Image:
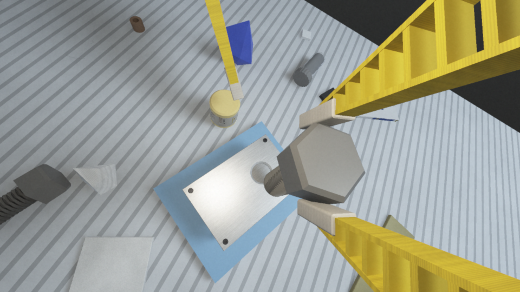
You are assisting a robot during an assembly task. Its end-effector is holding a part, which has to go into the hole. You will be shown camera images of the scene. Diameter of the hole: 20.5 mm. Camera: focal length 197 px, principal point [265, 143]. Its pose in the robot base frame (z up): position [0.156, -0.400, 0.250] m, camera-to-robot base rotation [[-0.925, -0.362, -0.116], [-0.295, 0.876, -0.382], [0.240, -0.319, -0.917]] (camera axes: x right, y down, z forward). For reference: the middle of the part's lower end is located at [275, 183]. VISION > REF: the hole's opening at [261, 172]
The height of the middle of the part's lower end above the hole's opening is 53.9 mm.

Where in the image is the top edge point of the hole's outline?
[261, 162]

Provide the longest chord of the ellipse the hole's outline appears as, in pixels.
20

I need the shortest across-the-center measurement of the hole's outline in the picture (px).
19

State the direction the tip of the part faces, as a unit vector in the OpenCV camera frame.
[-0.26, 0.33, 0.91]

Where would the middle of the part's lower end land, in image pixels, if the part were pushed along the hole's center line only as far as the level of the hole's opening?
[260, 190]

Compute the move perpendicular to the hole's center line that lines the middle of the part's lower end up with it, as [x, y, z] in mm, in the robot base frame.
[4.2, -17.6, 0.0]

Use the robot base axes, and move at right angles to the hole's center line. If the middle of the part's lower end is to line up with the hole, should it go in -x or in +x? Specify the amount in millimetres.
4.2 mm +x

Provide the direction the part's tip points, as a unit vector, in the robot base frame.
[0.02, 0.02, -1.00]

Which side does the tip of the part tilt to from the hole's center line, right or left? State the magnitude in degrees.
1 deg left

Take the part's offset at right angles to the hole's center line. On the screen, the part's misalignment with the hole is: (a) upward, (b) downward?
(b) downward

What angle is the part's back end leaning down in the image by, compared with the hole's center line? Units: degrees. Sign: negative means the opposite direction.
-1
